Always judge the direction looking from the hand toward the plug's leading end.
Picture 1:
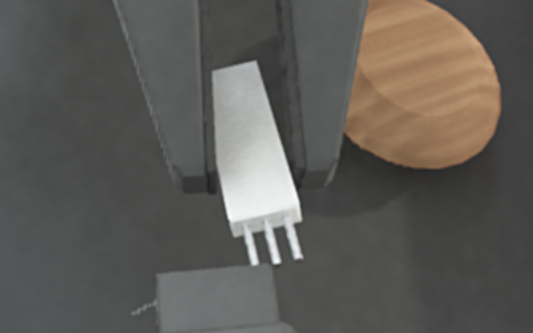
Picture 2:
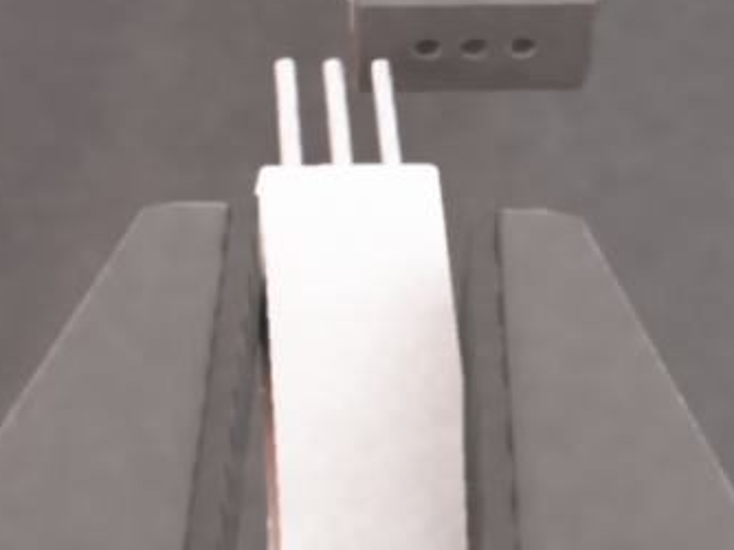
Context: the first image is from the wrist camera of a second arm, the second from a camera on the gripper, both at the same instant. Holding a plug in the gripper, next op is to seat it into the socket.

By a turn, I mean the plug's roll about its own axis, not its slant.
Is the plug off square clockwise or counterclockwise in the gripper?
clockwise

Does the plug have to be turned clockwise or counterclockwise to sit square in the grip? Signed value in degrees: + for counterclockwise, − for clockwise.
8.8

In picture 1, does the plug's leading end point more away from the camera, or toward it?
toward
